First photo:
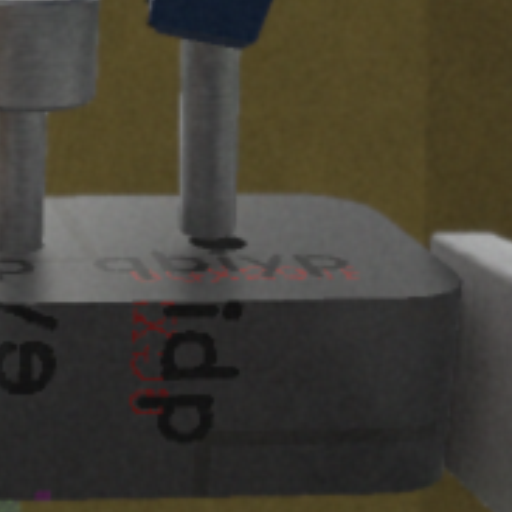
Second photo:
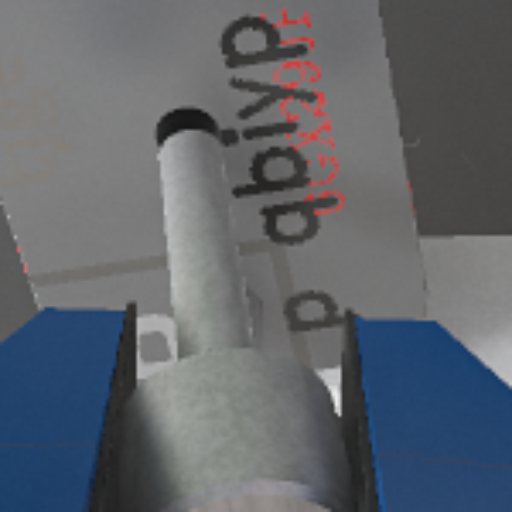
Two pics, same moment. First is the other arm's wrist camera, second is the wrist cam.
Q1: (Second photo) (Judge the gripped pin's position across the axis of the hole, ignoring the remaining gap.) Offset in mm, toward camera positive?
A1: -1.0 mm

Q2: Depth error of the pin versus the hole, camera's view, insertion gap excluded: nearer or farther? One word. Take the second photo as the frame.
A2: farther

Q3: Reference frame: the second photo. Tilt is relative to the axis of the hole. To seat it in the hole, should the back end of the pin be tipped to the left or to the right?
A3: left

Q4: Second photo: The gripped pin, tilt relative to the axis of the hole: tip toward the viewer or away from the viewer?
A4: Toward

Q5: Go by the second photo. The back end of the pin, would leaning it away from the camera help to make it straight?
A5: No

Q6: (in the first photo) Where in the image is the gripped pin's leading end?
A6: (207, 228)

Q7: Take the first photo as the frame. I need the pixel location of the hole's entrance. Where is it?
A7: (217, 242)

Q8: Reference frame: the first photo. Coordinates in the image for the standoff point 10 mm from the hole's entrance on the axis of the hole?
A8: (224, 137)

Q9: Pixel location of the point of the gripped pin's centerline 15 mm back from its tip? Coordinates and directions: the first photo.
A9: (210, 74)

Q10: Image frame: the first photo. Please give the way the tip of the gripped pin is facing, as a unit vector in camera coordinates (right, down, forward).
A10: [0.06, 0.93, 0.36]

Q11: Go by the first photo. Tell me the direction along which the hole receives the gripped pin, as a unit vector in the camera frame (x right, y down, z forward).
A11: [0.00, 0.97, 0.26]

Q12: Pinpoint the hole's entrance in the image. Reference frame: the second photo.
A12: (187, 134)

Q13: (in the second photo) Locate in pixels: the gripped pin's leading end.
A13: (190, 155)

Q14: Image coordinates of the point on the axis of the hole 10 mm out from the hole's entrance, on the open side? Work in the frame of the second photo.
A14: (183, 213)

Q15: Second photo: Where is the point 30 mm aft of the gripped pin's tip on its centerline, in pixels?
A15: (232, 475)

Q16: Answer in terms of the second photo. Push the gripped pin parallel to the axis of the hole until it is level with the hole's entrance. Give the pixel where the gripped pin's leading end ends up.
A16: (191, 145)

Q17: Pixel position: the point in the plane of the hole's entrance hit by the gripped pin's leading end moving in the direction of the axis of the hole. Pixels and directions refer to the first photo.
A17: (206, 242)

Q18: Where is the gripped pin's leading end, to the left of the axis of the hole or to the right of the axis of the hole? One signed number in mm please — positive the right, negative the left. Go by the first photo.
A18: -1.0

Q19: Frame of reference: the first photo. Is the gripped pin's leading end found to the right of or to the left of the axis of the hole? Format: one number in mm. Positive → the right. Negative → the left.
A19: -1.0
